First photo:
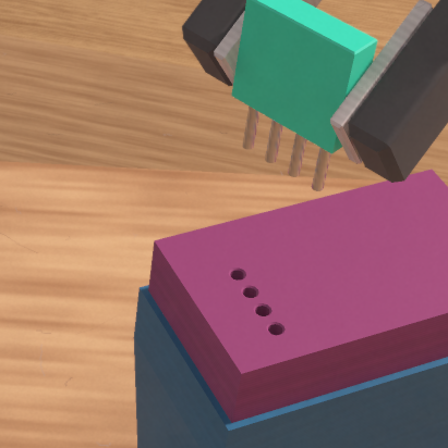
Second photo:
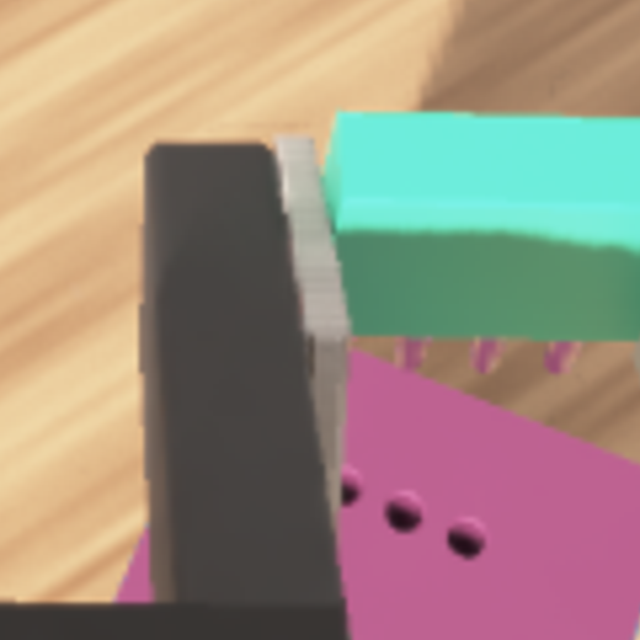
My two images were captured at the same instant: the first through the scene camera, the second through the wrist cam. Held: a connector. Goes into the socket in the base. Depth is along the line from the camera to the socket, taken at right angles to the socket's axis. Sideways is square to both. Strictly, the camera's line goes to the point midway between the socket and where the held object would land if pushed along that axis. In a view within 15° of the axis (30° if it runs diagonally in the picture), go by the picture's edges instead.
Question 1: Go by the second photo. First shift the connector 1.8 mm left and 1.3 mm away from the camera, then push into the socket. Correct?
No. Twist the connector 22.8 deg clockwise, as seen from its tail end. Then make that move, and guide it straight in.
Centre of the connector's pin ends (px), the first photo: (282, 166)
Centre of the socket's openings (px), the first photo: (256, 300)
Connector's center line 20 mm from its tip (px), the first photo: (301, 70)
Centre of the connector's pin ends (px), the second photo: (445, 358)
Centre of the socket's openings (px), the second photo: (373, 499)
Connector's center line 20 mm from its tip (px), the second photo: (493, 232)
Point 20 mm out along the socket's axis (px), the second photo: (405, 396)
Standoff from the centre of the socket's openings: 31.0 mm
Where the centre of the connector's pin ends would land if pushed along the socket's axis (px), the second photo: (390, 522)
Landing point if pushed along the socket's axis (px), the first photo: (257, 292)
